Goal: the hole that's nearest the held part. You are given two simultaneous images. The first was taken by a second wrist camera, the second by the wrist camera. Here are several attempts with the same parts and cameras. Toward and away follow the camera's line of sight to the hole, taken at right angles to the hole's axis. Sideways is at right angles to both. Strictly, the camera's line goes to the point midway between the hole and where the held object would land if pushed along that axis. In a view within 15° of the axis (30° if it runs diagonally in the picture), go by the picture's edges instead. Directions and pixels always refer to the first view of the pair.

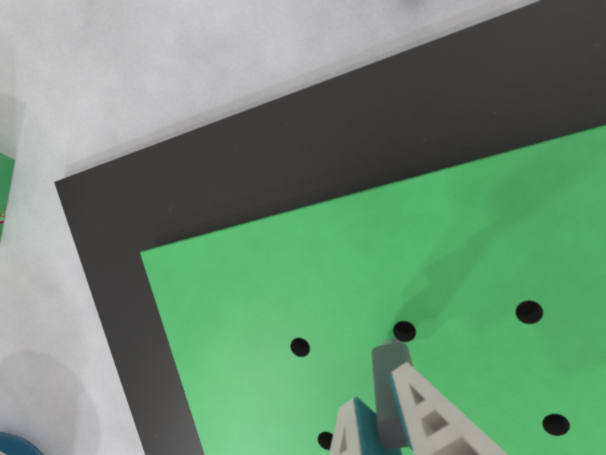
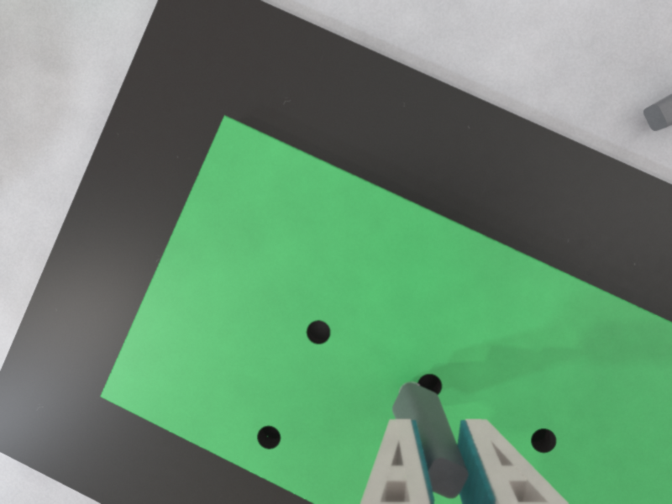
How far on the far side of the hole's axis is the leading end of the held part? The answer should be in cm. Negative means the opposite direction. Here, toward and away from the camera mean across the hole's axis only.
0.50
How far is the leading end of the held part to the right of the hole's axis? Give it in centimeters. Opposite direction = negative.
-0.36
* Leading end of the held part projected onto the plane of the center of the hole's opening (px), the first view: [391, 343]
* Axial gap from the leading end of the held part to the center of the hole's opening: 0.30 cm

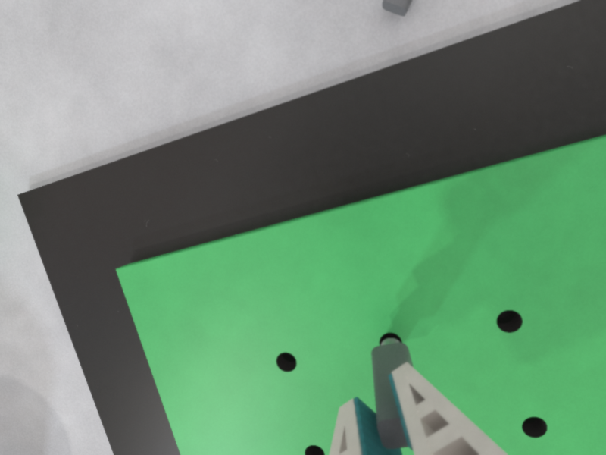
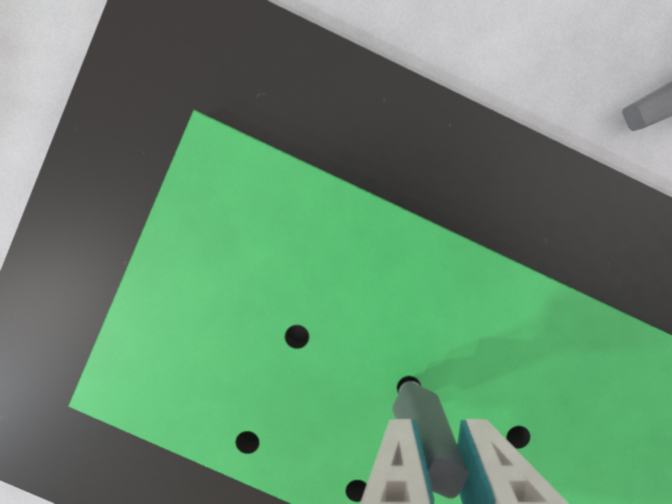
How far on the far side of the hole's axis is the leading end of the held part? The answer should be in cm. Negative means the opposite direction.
0.02
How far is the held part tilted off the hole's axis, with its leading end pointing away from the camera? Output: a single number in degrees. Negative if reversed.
0
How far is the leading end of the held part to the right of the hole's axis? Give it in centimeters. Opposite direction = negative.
0.01
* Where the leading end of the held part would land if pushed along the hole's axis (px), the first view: [391, 343]
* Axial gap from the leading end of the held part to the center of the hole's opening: 0.29 cm

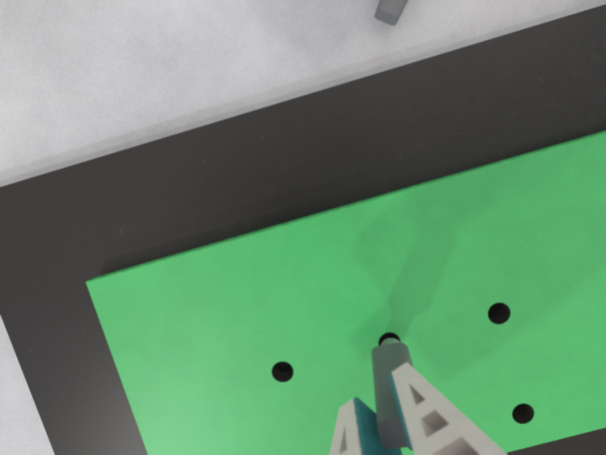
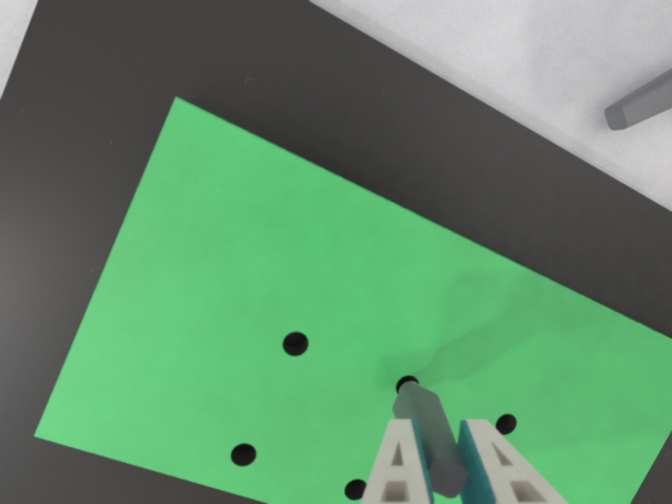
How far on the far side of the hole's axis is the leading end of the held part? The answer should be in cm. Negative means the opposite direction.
0.01
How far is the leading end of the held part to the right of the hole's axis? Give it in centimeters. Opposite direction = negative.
-0.01
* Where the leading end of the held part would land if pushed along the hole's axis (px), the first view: [389, 343]
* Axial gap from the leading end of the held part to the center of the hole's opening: 0.32 cm
